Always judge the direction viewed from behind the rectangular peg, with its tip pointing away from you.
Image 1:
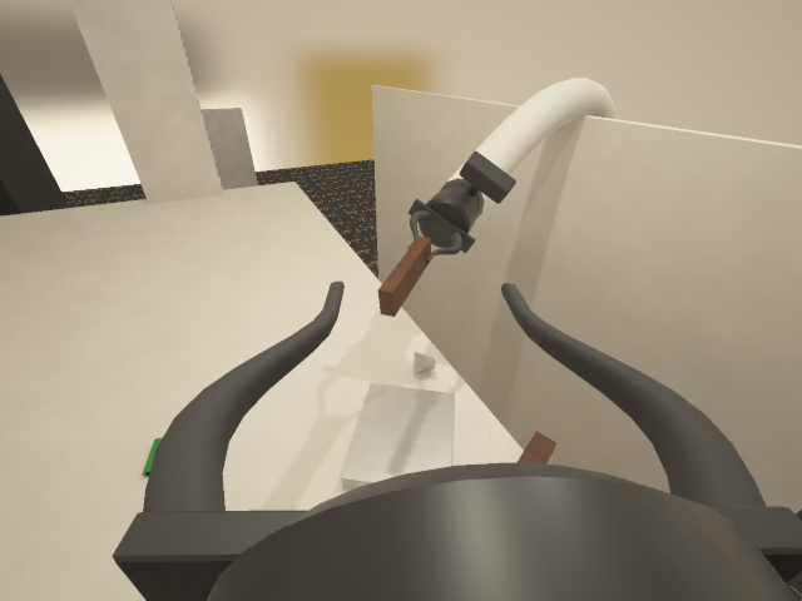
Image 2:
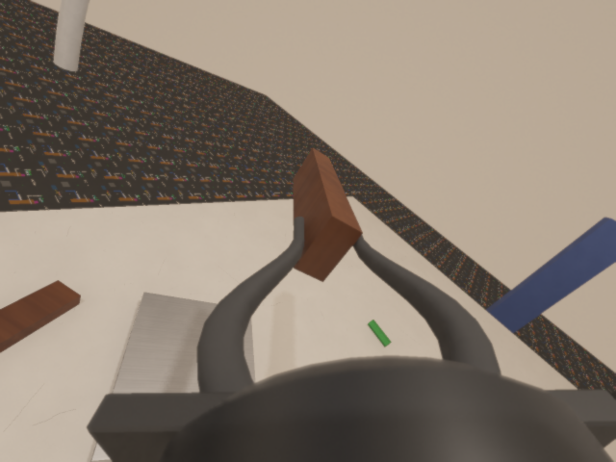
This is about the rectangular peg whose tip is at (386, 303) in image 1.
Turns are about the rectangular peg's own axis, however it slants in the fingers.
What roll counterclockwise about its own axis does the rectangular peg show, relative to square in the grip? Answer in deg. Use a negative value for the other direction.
-30.6
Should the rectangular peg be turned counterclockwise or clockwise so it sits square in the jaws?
Counterclockwise
